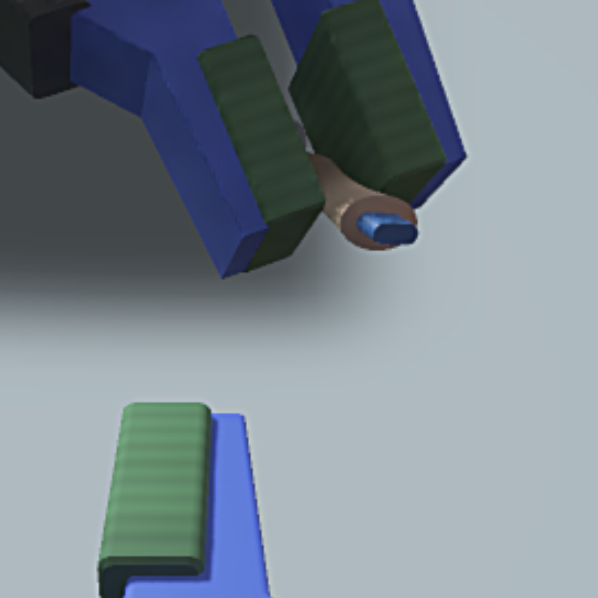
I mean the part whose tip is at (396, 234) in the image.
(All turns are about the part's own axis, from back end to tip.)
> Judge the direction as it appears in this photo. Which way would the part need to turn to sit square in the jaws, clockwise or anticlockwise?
anticlockwise
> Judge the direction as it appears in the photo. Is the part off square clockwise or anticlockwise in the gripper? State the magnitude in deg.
20° clockwise
